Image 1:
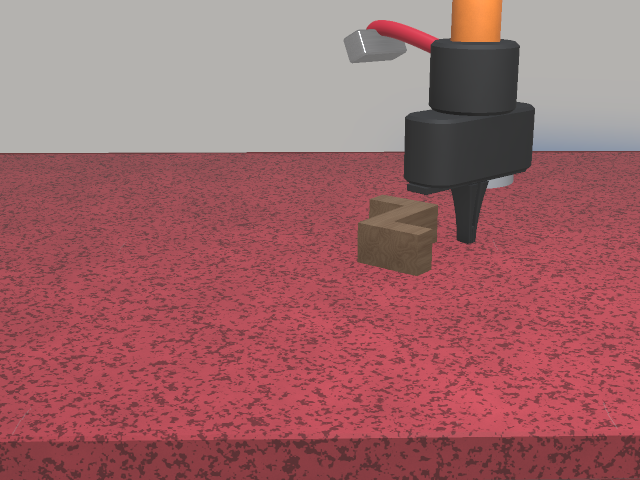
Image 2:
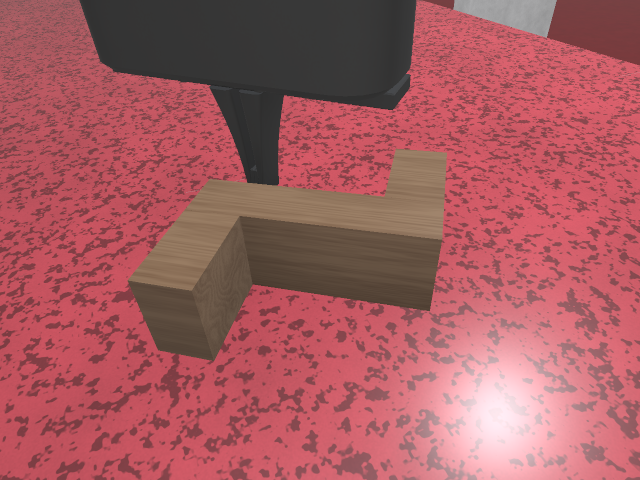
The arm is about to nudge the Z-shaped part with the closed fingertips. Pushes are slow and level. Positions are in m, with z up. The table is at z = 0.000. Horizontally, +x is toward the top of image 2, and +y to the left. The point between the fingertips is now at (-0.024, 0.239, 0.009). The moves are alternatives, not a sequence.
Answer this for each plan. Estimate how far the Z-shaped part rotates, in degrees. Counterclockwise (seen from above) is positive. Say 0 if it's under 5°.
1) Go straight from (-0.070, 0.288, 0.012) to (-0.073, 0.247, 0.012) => 0
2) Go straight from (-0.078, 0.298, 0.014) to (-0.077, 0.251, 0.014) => 0
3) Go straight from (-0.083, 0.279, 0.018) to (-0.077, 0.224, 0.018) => 0
